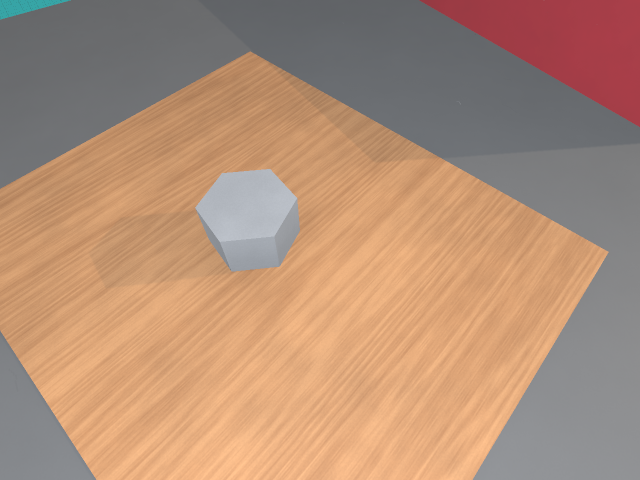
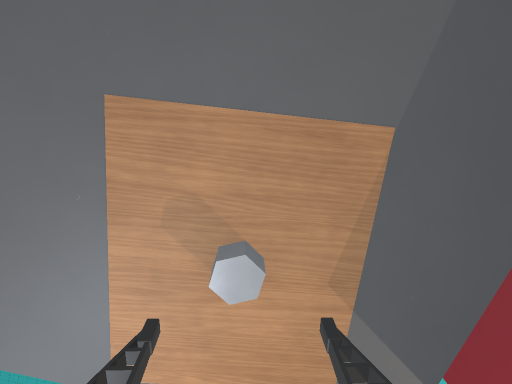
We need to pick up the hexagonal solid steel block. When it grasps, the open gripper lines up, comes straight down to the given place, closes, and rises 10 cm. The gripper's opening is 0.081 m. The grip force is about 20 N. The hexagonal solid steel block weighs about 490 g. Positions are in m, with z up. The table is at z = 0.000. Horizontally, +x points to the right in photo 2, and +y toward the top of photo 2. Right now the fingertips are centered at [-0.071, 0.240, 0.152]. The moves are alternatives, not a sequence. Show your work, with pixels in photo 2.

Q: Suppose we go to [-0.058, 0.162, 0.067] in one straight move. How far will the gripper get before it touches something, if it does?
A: Path of the gripper's tip: [241, 324] to [257, 331]
Height above the table: 0.152 m to 0.067 m
Nothing is in the way.
Answer: All the way

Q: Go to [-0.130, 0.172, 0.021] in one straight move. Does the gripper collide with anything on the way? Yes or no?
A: Path of the gripper's tip: [241, 324] to [182, 291]
Height above the table: 0.152 m to 0.021 m
After 0.148 m, a finger hits the hexagonal solid steel block at [233, 296].
Answer: Yes

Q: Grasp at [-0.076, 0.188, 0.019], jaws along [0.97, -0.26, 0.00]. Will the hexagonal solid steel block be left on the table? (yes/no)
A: Open fingertips: [197, 265] and [277, 282]
Their height above the table: 0.019 m
Way in: clear.
The fingers overlap it by 0.012 m from their tips.
Width at the pads: 0.047 m
Once gripped, the pads press on it head-on.
Weight: about 490 g
Center of mass: [237, 271], 0.000 m horizontally from the middle of where it's gripped
The pads can hold that.
Answer: no

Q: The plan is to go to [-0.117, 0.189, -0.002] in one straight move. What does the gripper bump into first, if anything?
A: Path of the gripper's tip: [241, 324] to [198, 263]
Height above the table: 0.152 m to -0.002 m
After 0.134 m, a finger hits the hexagonal solid steel block at [252, 274].
Answer: The hexagonal solid steel block

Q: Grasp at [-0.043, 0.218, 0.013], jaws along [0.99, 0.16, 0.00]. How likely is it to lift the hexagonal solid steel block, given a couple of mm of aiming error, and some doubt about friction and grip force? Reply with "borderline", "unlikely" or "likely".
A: Open fingertips: [229, 250] and [311, 236]
Their height above the table: 0.013 m
Way in: a finger hits the hexagonal solid steel block at [223, 263].
Answer: unlikely
